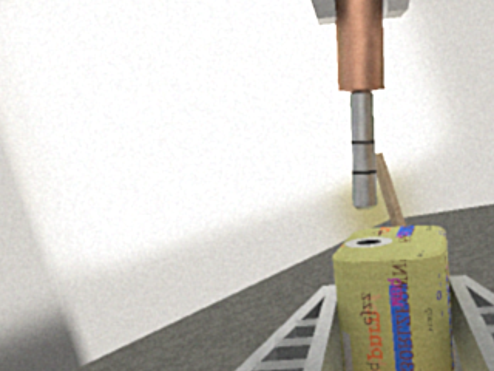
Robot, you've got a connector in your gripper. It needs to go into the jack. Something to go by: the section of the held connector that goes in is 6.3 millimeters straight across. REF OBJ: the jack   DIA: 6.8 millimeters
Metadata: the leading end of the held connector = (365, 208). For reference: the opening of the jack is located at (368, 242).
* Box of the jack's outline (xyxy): [355, 239, 381, 245]
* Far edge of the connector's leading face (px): (364, 207)
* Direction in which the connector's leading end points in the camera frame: [0.04, 0.99, 0.11]
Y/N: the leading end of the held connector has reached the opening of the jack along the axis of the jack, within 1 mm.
No
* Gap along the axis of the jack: 9.5 mm
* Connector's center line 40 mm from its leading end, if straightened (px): (351, 50)
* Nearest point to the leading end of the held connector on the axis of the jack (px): (365, 206)
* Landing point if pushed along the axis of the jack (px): (368, 244)
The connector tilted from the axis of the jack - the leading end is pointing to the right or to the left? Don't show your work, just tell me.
Left
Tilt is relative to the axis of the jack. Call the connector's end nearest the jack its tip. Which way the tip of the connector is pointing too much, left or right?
It points too much to the left.
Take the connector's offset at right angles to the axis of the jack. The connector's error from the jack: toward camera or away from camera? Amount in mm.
Toward camera, 3.1 mm.
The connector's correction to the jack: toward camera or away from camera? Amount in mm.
Away from camera, 3.1 mm.
